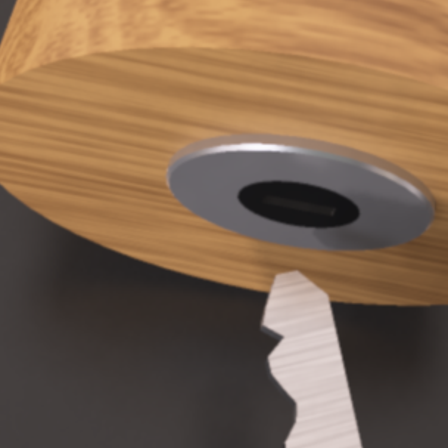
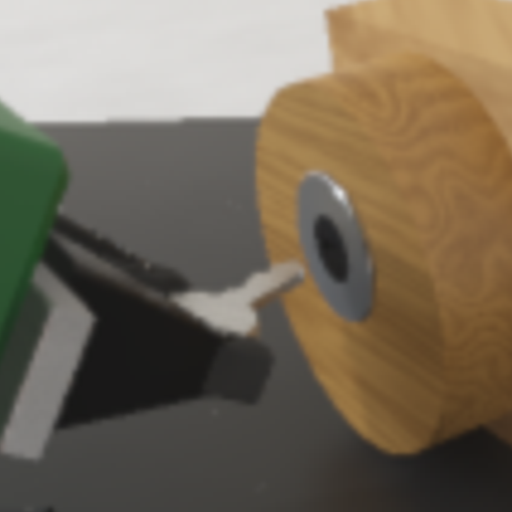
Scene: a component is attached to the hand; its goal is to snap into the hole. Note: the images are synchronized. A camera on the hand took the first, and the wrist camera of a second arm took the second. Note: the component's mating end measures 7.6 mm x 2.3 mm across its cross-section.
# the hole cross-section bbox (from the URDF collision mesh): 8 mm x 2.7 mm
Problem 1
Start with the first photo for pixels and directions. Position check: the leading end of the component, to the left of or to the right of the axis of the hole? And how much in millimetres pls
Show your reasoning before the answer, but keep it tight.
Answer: Tip at (285, 275), hole at (298, 205)
Gap along the axis ≈ 7.2 mm
Pushed straight in, it lands at (295, 209)
Its miss has a component of 2.3 px to the left
Scale that way ≈ 9.09 px/mm
Offset = 2.3 / 9.09 = 0.3 mm
So: 0.3 mm left
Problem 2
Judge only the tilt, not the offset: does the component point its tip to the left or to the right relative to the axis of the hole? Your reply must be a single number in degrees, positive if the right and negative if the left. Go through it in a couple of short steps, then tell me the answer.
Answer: Tip at (285, 275)
10 mm back along its center line: (305, 377)
If it were straight, that would be at (269, 378)
The difference has a component of 36.0 px to the right
At about 9.96 px/mm, that's 36.0 / 9.96 = 3.6 mm
Its back end leans asin(3.6 / 10) = 21° that way, so its tip points to the left
So: -21
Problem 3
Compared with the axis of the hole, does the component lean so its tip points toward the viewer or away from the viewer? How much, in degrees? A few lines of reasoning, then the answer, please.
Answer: If it were straight, the component would be seen about 74° from end-on
It's seen about 77° from end-on
Its back end leans 77 - 74 = 3° away from the viewer, so its tip points toward the viewer
So: 3° toward
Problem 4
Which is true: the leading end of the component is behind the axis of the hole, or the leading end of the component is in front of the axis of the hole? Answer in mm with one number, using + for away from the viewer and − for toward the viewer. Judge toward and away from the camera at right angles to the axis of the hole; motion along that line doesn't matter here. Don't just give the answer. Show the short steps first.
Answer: The first photo: tip at (285, 275), hole at (298, 205)
The second photo: tip at (298, 267), hole at (331, 248)
Let g be the gap along the axis, d the offset away from the first photo's camera, and s the offset to the right in the first photo
s ≈ -0.3 mm
In the first photo it looks 7.2 mm out along the axis: 0.94 g + 0.33 d = 7.2
In the second photo it looks 1.3 mm across the axis (down is positive): 0.94 d + 0.33 s = 1.3
Solving: g = 7.1 mm, d = 1.5 mm
So: +1.5
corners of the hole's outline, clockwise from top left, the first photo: (264, 194), (336, 208), (332, 216), (261, 202)
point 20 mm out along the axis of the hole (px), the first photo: (267, 407)
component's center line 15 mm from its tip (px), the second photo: (243, 299)
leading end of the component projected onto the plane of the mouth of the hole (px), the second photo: (332, 255)
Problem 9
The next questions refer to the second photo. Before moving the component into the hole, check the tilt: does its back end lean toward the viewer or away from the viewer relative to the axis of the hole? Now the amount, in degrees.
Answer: 20° toward
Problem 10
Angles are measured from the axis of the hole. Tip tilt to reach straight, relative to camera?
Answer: 20° toward the camera.
